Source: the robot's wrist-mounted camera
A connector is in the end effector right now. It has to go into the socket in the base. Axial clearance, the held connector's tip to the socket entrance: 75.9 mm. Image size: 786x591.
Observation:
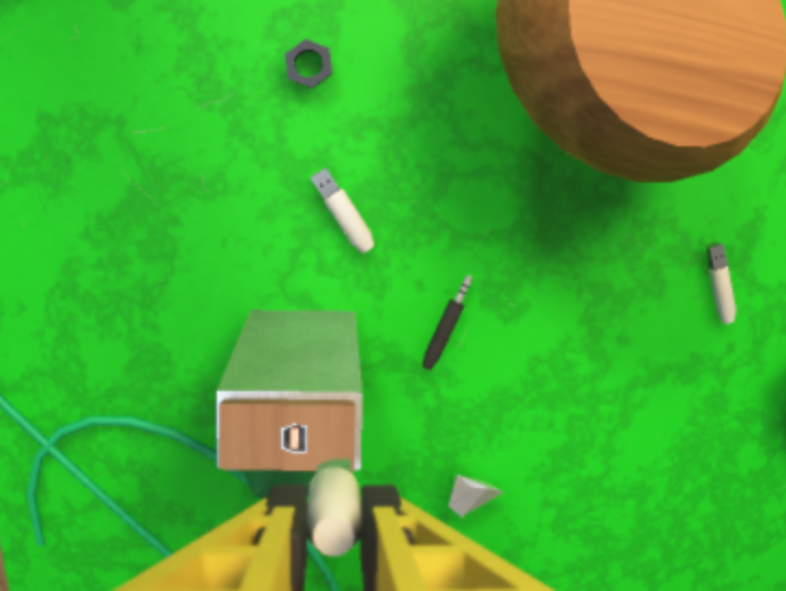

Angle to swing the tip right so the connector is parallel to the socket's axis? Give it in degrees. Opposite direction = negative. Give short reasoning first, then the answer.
Tip at (333, 476)
30 mm back along its center line: (333, 515)
If it were straight, that would be at (333, 516)
The difference has a component of 0.2 px left
At about 5.51 px/mm, that's 0.2 / 5.51 = 0.0 mm
Its back end leans asin(0.0 / 30) = 0° that way
Final answer: 0
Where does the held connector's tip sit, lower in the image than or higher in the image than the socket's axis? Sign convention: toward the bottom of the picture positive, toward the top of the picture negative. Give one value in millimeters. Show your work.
Tip at (333, 476), socket at (294, 438)
Gap along the axis ≈ 75.9 mm
Pushed straight in, it lands at (333, 420)
Its miss has a component of 17.8 px toward the top of the picture
Scale that way ≈ 3.03 px/mm
Offset = 17.8 / 3.03 = 5.9 mm
Final answer: -5.9
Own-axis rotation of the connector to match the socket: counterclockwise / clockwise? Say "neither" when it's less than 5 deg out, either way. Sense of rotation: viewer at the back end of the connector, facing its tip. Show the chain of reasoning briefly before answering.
Across its tip, its midline runs from (317, 476) to (350, 476)
Matched to the socket, that would run from (317, 476) to (350, 477)
So it's rolled about 1° counterclockwise
Final answer: neither
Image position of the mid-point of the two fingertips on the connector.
(333, 523)
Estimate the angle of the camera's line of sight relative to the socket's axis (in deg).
11 deg
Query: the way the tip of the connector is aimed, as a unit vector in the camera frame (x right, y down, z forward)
[0.00, -0.23, 0.97]
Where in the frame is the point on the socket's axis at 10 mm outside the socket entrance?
(292, 444)
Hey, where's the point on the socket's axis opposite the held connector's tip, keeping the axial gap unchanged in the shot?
(276, 502)
